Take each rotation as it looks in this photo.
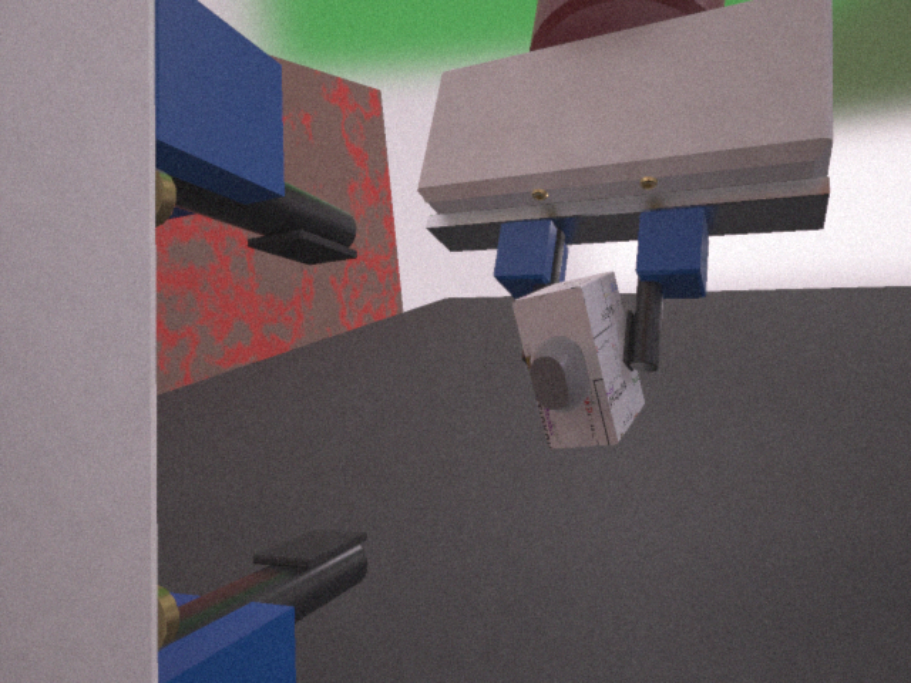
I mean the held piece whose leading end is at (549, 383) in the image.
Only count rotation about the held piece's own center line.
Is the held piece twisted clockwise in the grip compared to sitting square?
no

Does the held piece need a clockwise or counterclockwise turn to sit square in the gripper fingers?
clockwise
